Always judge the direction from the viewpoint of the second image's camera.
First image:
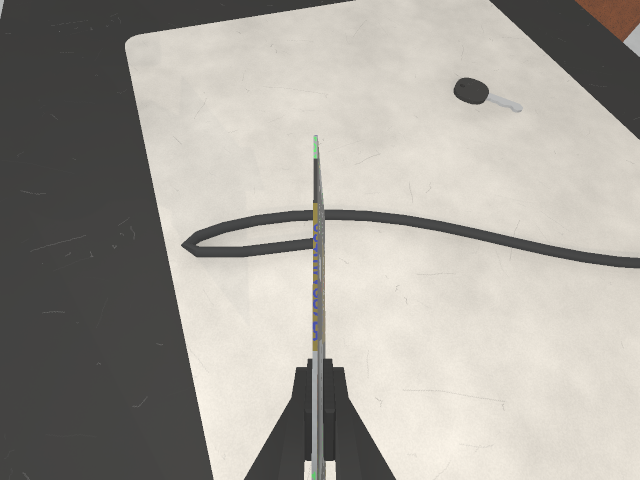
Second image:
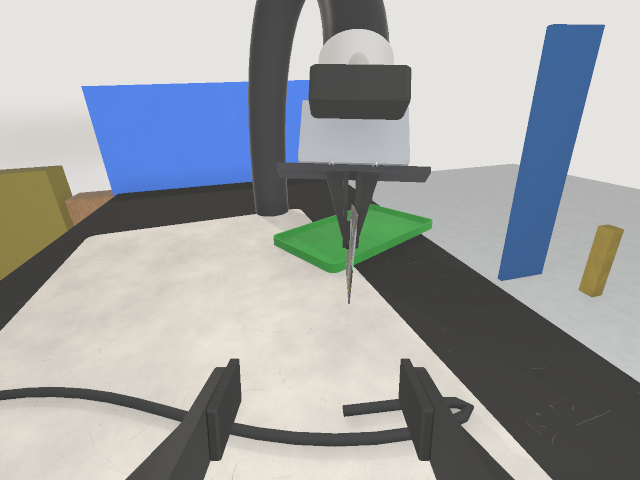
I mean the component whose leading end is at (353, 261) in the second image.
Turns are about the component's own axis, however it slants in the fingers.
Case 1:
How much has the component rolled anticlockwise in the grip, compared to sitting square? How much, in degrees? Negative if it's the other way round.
-2
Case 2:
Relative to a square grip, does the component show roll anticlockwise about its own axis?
No
